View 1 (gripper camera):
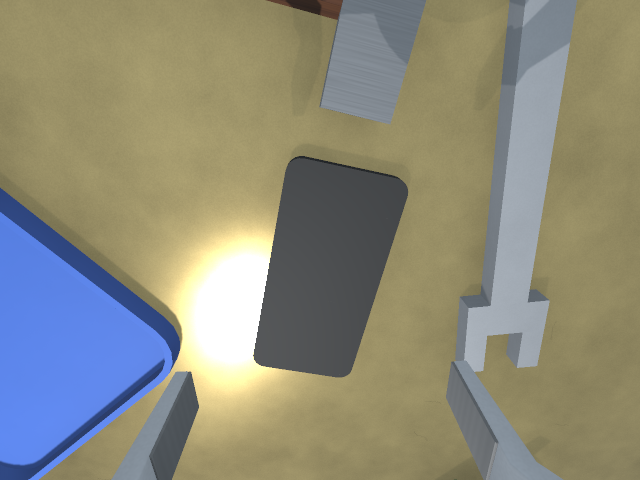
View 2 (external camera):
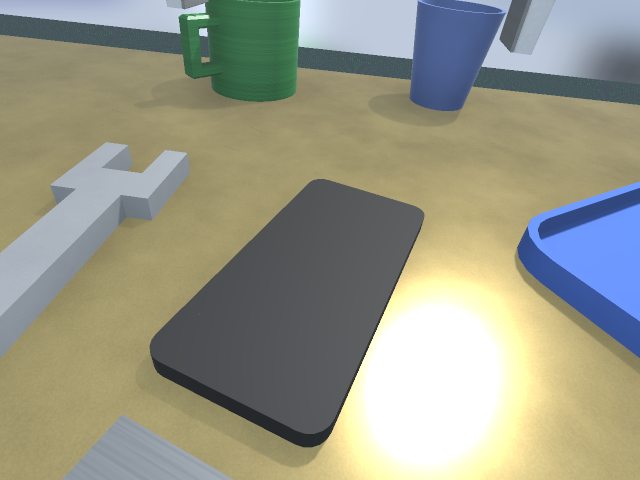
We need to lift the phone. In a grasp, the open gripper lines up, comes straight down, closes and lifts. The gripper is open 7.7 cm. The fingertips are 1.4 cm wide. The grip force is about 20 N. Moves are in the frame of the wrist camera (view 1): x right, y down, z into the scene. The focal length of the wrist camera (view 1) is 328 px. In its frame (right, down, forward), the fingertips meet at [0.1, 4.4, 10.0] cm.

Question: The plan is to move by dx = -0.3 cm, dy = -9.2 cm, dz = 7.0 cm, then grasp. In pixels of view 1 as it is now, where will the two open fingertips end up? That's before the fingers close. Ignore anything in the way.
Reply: [240, 150] and [389, 145]

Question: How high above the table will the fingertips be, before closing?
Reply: 0.5 cm

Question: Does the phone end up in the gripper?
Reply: No
